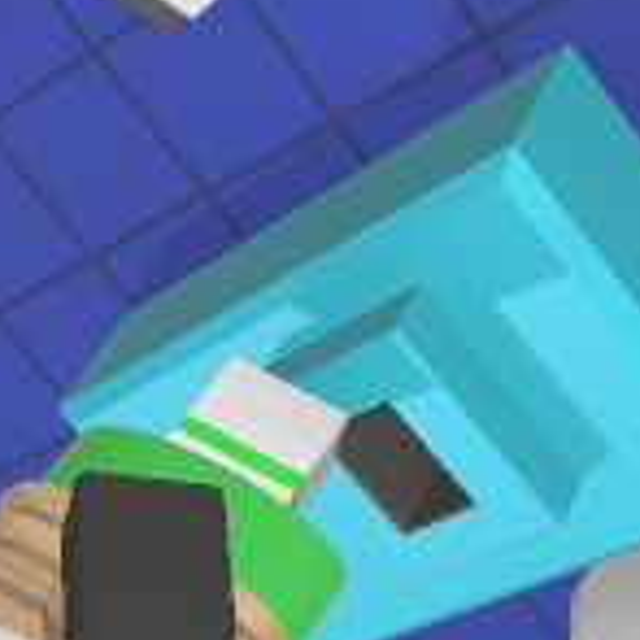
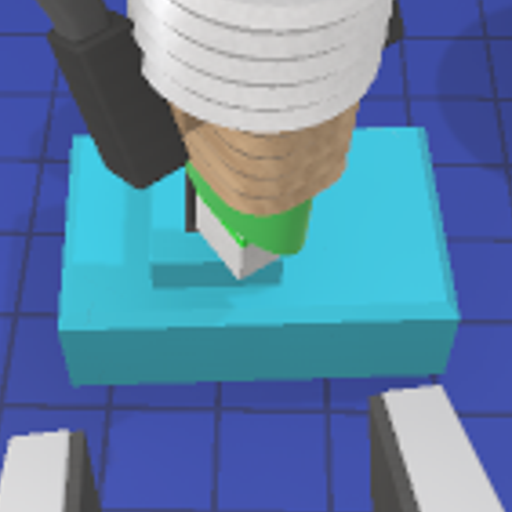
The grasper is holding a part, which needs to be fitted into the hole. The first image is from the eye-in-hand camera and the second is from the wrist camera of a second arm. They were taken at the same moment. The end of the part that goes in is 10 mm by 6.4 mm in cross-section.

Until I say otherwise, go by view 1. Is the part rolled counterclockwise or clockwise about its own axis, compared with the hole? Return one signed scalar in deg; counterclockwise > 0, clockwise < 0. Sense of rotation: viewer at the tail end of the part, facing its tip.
33.4
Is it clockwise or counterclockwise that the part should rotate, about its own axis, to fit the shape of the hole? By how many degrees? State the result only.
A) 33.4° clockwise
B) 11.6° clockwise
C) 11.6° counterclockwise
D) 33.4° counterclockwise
A
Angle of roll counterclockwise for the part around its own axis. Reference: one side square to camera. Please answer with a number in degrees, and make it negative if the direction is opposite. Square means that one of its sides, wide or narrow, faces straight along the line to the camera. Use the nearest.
13.9
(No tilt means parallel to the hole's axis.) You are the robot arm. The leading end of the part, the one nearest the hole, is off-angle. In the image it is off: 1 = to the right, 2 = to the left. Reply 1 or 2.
1
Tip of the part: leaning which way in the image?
Right
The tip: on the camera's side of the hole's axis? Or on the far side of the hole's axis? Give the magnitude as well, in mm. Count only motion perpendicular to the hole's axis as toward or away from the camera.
camera's side, 1.8 mm
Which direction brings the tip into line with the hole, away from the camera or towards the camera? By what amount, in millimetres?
away, 1.8 mm
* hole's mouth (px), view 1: (395, 470)
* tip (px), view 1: (283, 413)
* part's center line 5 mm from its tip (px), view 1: (254, 451)
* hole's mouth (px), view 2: (214, 198)
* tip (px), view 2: (237, 243)
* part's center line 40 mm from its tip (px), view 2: (256, 18)
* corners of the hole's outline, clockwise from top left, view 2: (187, 169), (239, 167), (242, 228), (188, 230)
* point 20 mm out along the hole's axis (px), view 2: (210, 92)
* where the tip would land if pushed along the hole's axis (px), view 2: (237, 253)
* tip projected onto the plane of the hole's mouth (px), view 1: (293, 395)
